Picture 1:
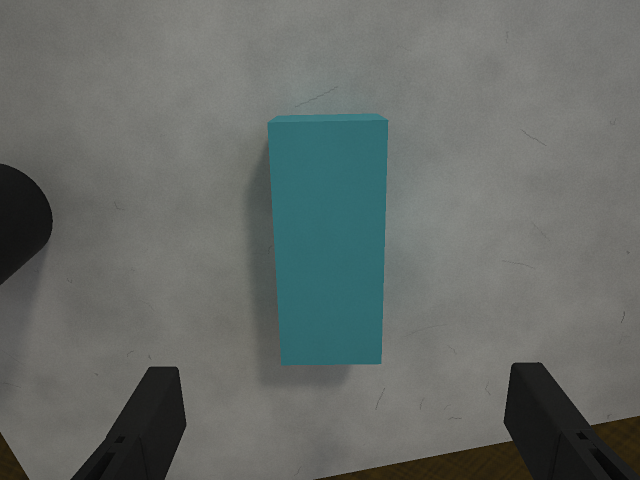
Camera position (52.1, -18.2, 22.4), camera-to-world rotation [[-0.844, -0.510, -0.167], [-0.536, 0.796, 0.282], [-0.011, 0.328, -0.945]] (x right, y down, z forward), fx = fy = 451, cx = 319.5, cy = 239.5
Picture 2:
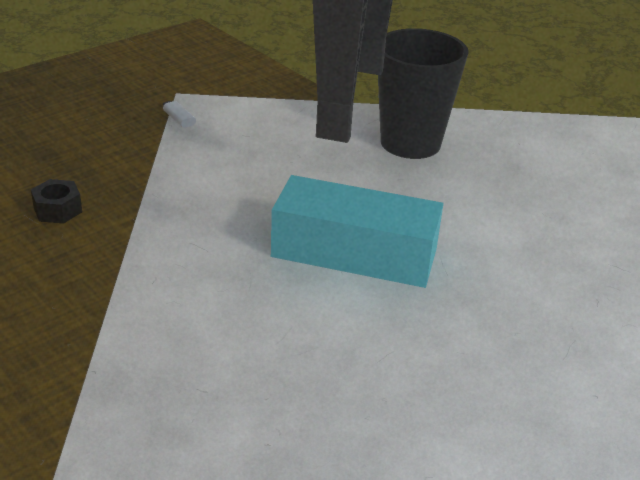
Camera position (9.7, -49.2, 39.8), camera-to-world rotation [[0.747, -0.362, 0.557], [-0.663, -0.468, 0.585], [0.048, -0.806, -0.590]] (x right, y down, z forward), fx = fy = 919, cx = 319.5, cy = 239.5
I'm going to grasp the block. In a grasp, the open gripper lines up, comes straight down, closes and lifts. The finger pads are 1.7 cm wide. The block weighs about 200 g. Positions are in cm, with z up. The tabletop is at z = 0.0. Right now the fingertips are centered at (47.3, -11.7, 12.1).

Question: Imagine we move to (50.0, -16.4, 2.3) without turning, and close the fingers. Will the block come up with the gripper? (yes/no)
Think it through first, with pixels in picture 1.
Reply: Open fingertips: (244, 149) and (444, 145)
Their height above the table: 2.3 cm
Way in: clear.
The fingers overlap it by 1.8 cm from their tips.
Width at the pads: 4.8 cm
Once gripped, the pads press on it head-on.
Weight: about 200 g
Center of mass: (329, 239), 4.3 cm horizontally from the middle of where it's gripped
The pads can hold that.
Answer: yes
